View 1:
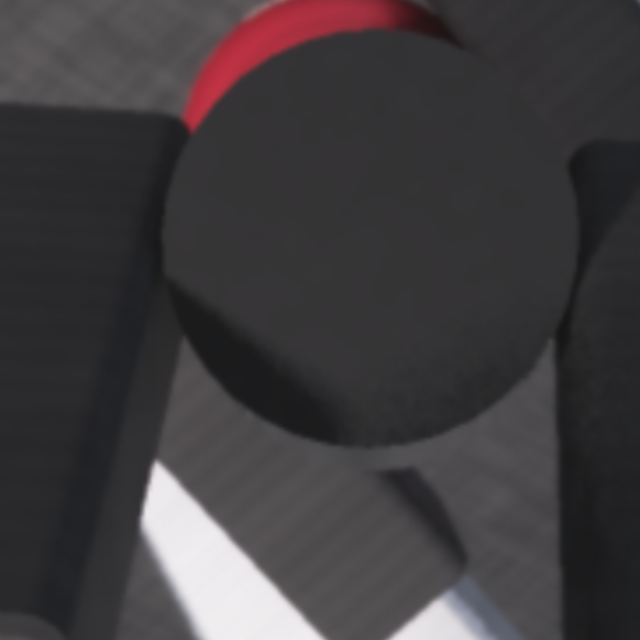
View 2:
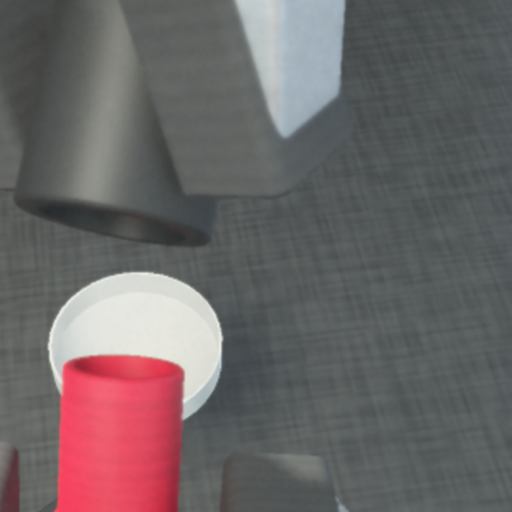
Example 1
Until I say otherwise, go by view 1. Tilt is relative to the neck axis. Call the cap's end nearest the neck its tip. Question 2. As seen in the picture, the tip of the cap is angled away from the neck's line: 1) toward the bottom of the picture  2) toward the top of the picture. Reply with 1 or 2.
1
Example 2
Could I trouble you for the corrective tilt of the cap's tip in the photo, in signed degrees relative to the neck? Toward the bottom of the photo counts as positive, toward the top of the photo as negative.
-15°
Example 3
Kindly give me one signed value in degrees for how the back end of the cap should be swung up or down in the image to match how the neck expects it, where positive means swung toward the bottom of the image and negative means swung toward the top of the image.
+15°
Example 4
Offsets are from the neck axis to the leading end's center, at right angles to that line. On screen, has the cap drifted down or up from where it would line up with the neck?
Down
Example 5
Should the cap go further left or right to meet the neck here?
left
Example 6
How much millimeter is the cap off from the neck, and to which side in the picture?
1.9 mm to the right
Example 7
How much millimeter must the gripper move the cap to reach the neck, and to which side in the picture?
1.9 mm to the left
